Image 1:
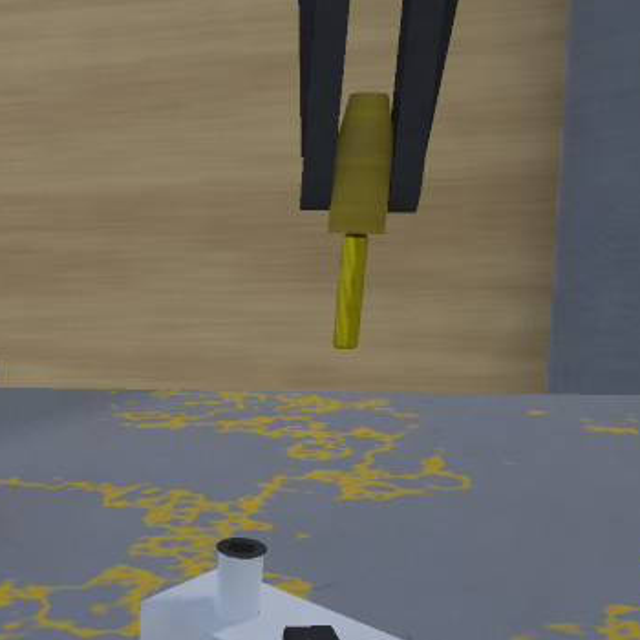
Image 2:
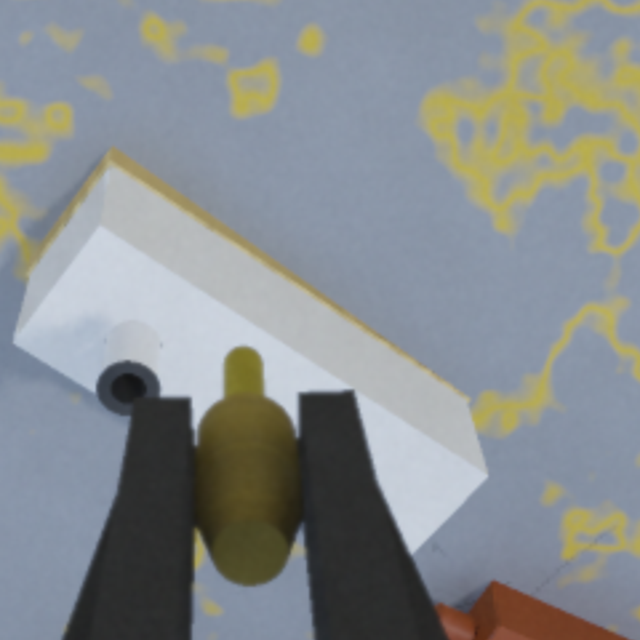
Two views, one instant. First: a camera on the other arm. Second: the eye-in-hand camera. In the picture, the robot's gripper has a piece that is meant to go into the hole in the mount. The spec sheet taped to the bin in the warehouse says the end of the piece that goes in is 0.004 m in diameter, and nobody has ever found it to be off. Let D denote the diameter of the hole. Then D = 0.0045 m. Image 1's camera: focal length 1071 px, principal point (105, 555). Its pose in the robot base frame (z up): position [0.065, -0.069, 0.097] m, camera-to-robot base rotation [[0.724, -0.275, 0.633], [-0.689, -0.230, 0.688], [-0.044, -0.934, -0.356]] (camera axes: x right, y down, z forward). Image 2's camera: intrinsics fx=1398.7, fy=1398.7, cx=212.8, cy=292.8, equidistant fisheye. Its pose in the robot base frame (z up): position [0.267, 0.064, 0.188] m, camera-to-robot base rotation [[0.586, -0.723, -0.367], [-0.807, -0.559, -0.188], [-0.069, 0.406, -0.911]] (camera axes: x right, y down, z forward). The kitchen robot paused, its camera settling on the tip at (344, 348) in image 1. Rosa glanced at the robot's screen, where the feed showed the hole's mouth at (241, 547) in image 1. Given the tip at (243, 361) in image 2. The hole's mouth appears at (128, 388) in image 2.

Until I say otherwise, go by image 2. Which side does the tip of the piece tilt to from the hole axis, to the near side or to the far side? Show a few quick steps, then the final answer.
Tip at (243, 361)
30 mm back along its center line: (248, 502)
If it were straight, that would be at (249, 544)
The difference has a component of 40.1 px to the near side
At about 9.99 px/mm, that's 40.1 / 9.99 = 4.0 mm
Its rear end leans asin(4.0 / 30) = 8° that way, so its tip points to the far side
=> Far side
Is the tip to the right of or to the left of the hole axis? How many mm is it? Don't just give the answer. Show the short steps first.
Tip at (243, 361), hole at (128, 388)
Gap along the axis ≈ 28.2 mm
Pushed straight in, it lands at (239, 243)
Its miss has a component of 103.9 px right
Scale that way ≈ 8.29 px/mm
Offset = 103.9 / 8.29 = 12.5 mm
=> Right, 12.5 mm
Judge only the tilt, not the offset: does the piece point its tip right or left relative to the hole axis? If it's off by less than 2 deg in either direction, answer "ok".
ok
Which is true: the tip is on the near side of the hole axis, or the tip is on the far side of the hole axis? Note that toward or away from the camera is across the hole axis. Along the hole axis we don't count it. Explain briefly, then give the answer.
Image 2: tip at (243, 361), hole at (128, 388)
Image 1: tip at (344, 348), hole at (241, 547)
Let g be the gap along the axis, d the offset away from image 2's camera, and s the offset to the right in image 2
s ≈ 12.5 mm
In image 2 it looks -3.8 mm out along the axis: 0.51 g + 0.86 d - 0.06 s = -3.8
In image 1 it looks 33.6 mm out along the axis: 0.92 g - 0.4 d - 0.04 s = 33.6
Solving: g = 28.2 mm, d = -20.3 mm
=> Near side
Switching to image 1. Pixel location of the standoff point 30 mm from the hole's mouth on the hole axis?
(255, 362)
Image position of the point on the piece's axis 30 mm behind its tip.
(363, 152)
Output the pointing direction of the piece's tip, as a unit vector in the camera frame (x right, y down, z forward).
[-0.03, 0.96, 0.29]
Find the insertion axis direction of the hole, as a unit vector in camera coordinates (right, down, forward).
[-0.01, 0.91, 0.41]
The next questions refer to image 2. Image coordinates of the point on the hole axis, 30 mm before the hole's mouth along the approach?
(113, 533)
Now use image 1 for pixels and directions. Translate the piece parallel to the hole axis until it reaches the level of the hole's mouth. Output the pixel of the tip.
(327, 509)
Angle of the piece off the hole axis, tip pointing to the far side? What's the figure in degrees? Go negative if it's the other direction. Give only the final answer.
-8
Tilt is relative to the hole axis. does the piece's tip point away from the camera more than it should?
no
